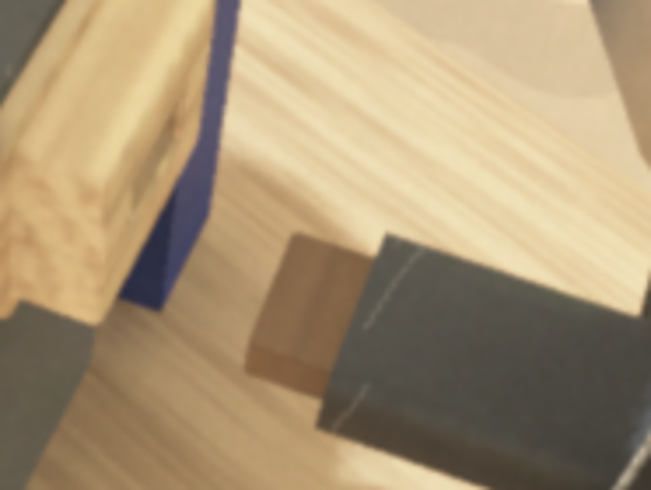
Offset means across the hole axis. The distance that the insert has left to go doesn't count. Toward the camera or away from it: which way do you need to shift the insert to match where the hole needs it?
Away
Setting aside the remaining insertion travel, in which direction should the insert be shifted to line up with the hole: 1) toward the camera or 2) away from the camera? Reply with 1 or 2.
2
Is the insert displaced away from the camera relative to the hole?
No
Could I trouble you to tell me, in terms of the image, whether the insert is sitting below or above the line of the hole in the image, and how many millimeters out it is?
Below, 7.7 mm
